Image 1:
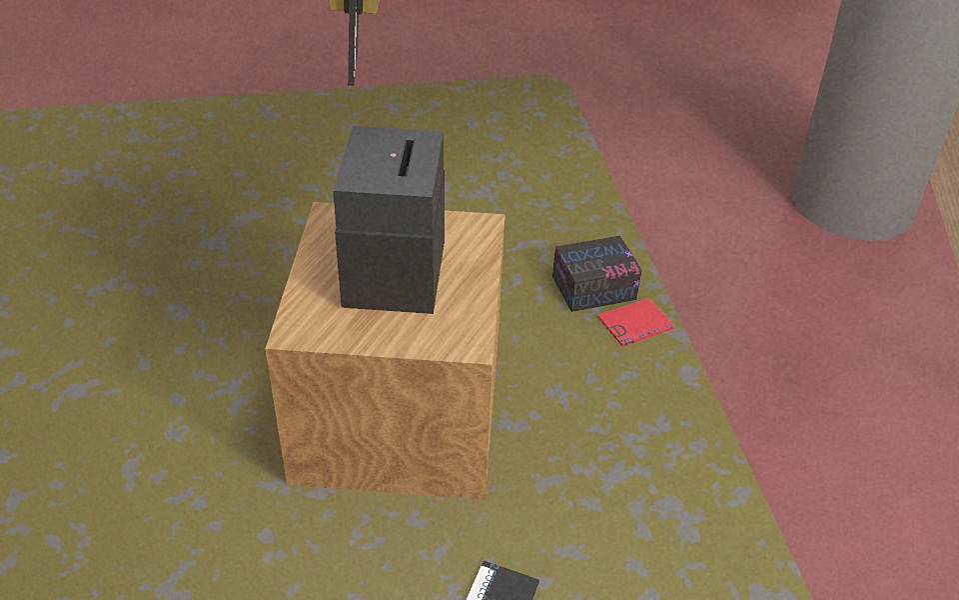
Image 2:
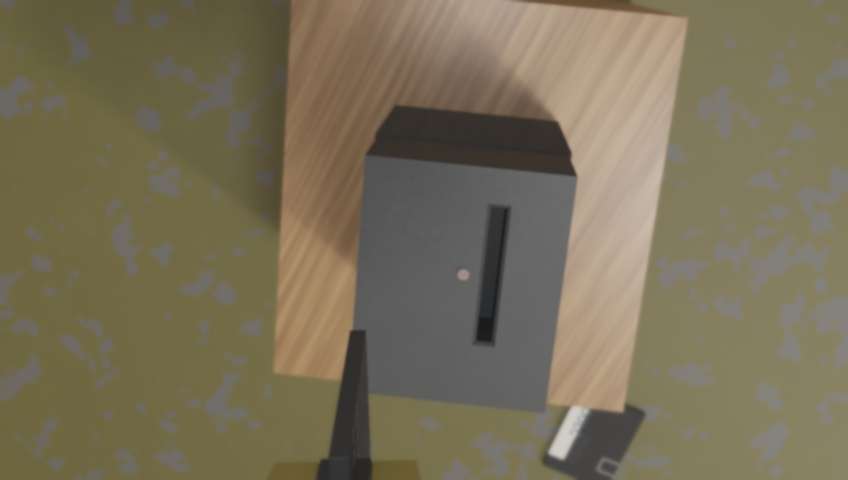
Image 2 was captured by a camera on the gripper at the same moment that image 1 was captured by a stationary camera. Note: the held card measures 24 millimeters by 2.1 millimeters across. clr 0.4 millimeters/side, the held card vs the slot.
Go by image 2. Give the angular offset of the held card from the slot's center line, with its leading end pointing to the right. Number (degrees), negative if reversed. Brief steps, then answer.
Leading end at (361, 411)
10 mm back along its center line: (356, 449)
If it were straight, that would be at (350, 447)
The difference has a component of 6.3 px to the right
At about 8.0 px/mm, that's 6.3 / 8.0 = 0.8 mm
Its tail end leans asin(0.8 / 10) = 5° that way, so its leading end points to the left
Answer: -5
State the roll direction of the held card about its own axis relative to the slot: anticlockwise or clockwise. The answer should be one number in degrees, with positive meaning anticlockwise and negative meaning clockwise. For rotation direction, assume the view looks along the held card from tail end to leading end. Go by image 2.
+6
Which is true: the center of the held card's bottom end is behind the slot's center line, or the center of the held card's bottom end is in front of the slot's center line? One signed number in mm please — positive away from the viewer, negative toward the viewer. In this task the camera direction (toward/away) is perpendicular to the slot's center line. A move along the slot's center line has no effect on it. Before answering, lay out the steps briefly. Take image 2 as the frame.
Image 2: leading end at (361, 411), slot at (491, 277)
Image 1: leading end at (352, 67), slot at (406, 156)
Let g be the gap along the axis, d the offset away from image 2's camera, and s the offset to the right in image 2
s ≈ -16.3 mm
In image 2 it looks 18.2 mm out along the axis: 0.32 g + 0.94 d + 0.15 s = 18.2
In image 1 it looks 30.9 mm out along the axis: 0.83 g - 0.55 d - 0.1 s = 30.9
Solving: g = 40.6 mm, d = 8.1 mm
Answer: +8.1
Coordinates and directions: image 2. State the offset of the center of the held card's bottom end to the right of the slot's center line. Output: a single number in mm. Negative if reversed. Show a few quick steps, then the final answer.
Leading end at (361, 411), slot at (491, 277)
Gap along the axis ≈ 40.6 mm
Pushed straight in, it lands at (391, 307)
Its miss has a component of 93.5 px to the left
Scale that way ≈ 5.72 px/mm
Offset = 93.5 / 5.72 = 16.3 mm
Answer: -16.3
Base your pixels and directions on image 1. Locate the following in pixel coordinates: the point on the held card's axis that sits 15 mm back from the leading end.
(353, 28)
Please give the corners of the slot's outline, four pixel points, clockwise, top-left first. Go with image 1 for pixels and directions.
(406, 138), (413, 139), (405, 175), (397, 175)
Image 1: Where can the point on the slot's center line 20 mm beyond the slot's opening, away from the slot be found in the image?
(404, 110)
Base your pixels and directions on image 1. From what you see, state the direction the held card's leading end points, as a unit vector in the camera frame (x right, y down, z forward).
[-0.10, 0.72, 0.68]
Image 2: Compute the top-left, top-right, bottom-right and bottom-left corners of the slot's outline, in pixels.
(490, 207), (507, 208), (491, 344), (475, 342)
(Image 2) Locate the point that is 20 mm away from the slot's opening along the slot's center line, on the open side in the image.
(491, 318)
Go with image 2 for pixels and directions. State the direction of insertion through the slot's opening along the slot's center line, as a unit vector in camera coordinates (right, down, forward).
[0.07, -0.28, 0.96]
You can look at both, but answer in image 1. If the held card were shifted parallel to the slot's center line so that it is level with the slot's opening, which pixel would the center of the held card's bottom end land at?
(358, 165)
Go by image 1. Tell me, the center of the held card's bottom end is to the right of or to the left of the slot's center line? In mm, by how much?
17.8 mm left
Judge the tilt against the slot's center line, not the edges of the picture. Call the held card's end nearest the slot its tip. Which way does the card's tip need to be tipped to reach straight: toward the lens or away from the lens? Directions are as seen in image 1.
Toward the lens, by 2°.
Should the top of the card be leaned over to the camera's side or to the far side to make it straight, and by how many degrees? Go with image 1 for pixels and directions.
To the far side, 2 degrees.
